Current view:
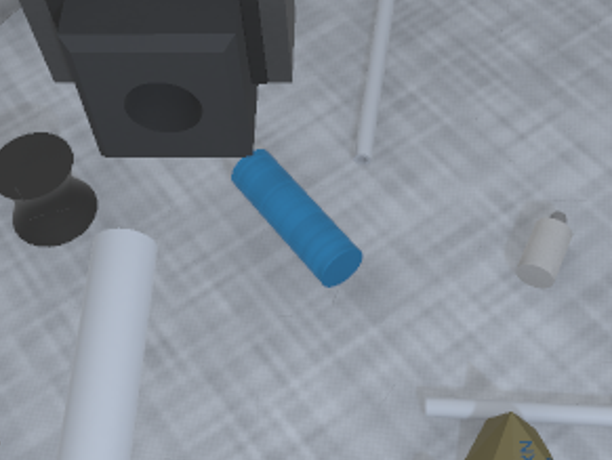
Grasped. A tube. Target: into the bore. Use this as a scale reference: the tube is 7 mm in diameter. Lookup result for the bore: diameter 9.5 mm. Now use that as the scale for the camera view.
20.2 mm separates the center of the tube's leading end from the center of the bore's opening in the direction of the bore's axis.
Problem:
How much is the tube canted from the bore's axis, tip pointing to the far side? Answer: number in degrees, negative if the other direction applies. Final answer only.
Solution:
0.4
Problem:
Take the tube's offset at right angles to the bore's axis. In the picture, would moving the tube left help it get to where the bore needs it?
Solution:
No
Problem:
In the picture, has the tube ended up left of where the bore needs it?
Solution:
Yes
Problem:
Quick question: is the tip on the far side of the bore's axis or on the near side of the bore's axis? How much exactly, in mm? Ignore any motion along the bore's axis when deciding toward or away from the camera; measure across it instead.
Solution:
near side, 0.9 mm
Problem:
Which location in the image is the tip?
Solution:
[125, 245]
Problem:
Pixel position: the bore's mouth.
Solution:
[163, 108]
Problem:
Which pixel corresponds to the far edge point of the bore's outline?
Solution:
[159, 131]
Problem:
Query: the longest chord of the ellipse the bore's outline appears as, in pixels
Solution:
79 px
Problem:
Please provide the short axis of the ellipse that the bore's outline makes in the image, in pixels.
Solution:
49 px
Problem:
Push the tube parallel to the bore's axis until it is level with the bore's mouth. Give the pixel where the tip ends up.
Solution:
[146, 100]
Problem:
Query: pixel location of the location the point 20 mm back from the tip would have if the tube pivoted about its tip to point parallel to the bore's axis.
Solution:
[100, 418]
